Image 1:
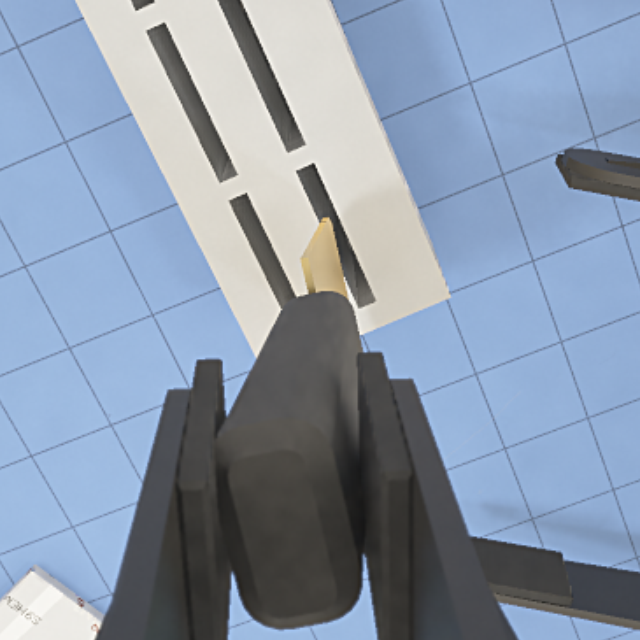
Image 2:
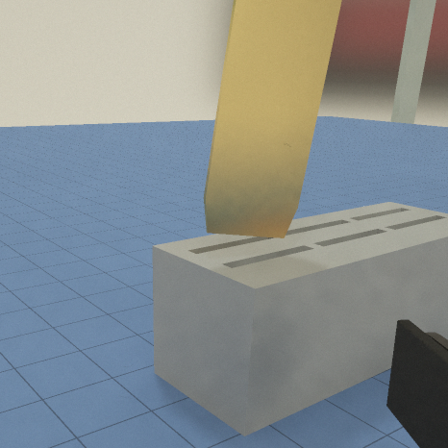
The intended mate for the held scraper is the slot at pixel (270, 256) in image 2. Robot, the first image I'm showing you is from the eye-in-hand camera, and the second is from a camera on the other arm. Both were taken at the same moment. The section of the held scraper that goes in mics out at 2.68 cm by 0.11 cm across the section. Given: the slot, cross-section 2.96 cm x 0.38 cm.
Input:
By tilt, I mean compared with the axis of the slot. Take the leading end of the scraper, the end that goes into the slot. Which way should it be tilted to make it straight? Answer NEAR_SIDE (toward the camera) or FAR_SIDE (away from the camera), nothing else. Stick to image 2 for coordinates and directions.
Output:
FAR_SIDE

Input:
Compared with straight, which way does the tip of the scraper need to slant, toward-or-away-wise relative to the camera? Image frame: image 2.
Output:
Away from the camera

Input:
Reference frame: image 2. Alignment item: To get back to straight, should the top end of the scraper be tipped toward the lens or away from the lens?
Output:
The top end should be tipped 6° toward the lens.

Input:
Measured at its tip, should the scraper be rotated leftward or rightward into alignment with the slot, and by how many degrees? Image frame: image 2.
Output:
Rightward, 7°

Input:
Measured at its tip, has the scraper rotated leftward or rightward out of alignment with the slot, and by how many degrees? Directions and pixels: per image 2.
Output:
Leftward, 7°

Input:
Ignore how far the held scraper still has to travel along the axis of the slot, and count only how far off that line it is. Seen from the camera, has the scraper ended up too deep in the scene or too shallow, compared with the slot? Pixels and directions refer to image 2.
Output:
Too shallow

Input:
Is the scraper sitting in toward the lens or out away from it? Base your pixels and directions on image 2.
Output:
in

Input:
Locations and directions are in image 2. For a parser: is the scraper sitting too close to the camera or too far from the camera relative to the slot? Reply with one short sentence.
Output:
It is too close to the camera.

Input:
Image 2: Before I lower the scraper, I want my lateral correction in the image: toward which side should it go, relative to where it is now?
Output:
The right.

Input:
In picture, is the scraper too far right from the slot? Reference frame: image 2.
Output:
No
